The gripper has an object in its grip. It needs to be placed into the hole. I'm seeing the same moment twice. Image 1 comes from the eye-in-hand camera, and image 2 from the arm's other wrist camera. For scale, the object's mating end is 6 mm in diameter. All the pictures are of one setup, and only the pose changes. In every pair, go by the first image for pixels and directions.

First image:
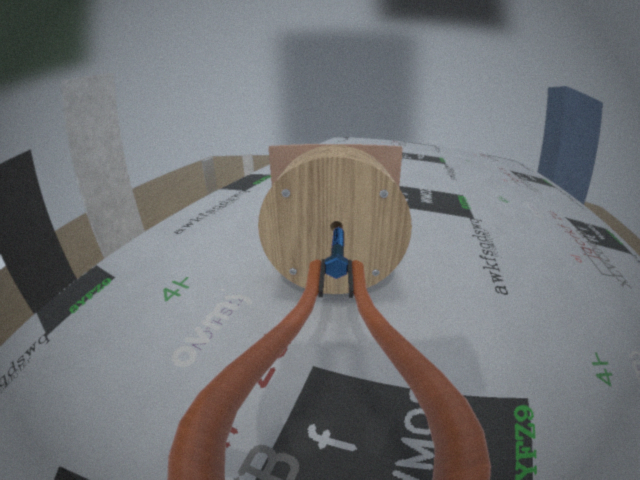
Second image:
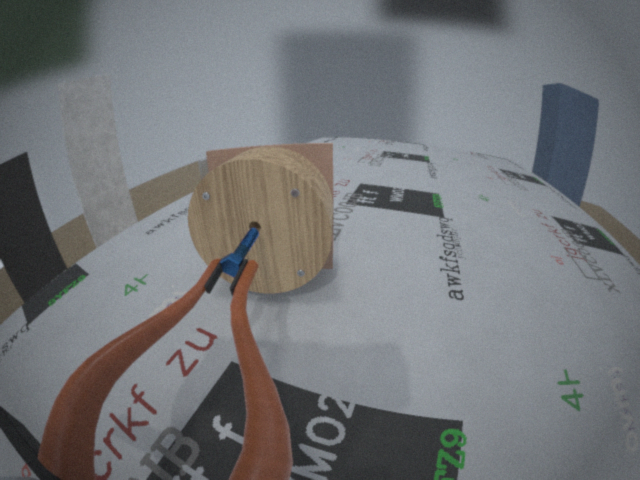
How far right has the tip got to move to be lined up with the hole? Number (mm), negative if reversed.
-1.2

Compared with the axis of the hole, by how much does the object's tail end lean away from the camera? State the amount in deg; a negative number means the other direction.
-1

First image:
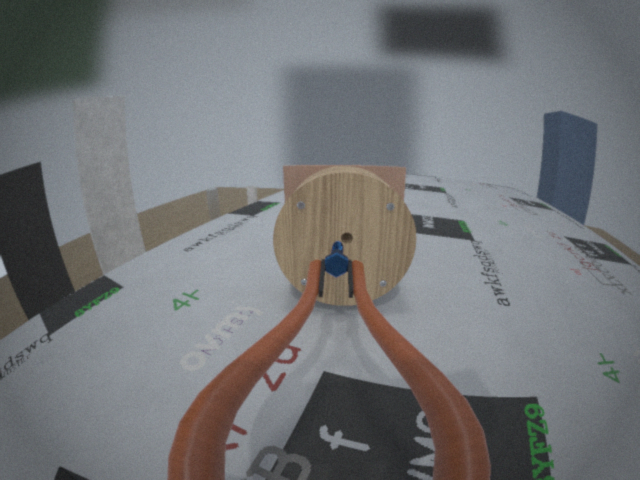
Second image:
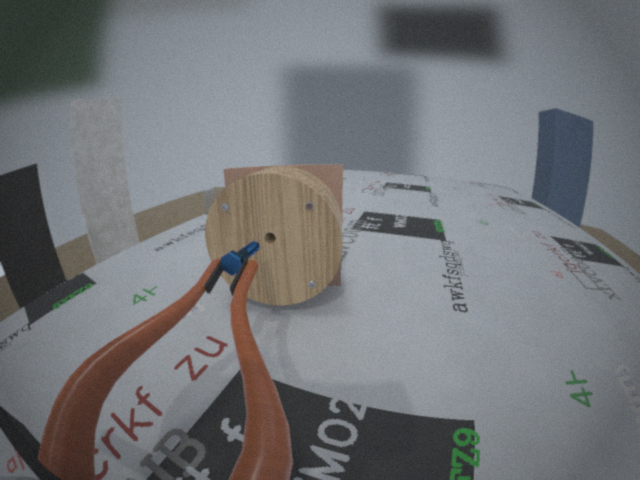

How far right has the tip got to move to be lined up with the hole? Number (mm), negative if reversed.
5.0

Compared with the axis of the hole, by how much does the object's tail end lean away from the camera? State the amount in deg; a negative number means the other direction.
-9
